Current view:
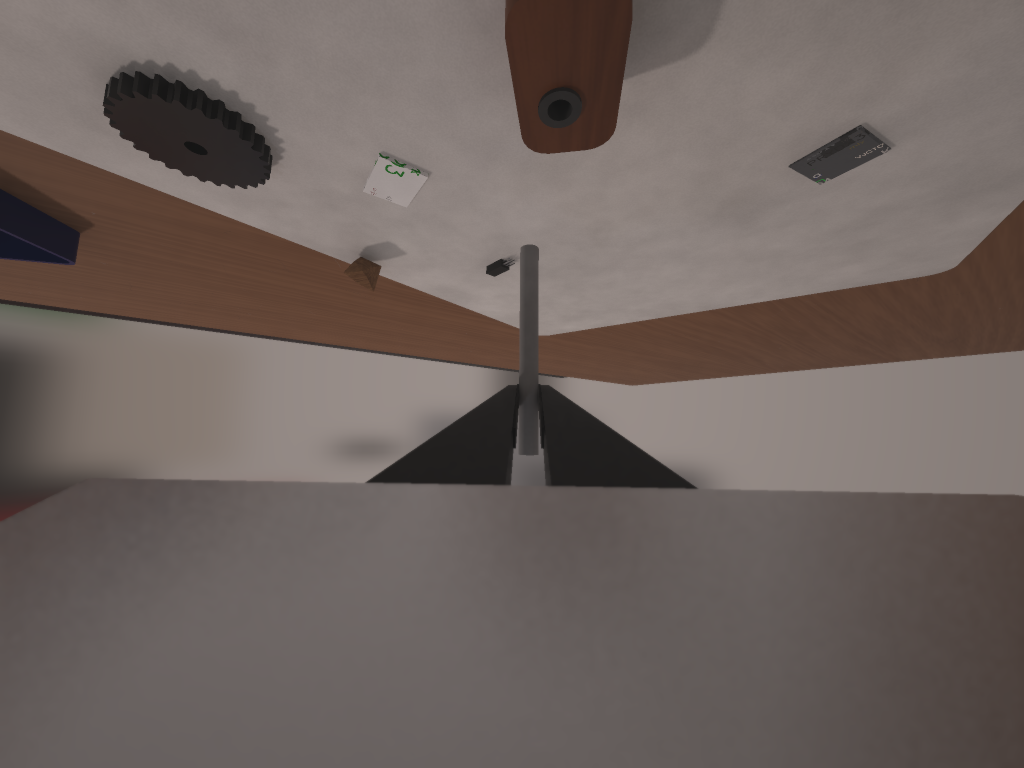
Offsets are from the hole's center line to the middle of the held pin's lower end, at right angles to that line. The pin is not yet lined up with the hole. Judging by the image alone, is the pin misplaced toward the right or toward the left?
Toward the left
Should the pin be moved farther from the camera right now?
No
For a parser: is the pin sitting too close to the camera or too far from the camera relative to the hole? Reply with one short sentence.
It is too far from the camera.
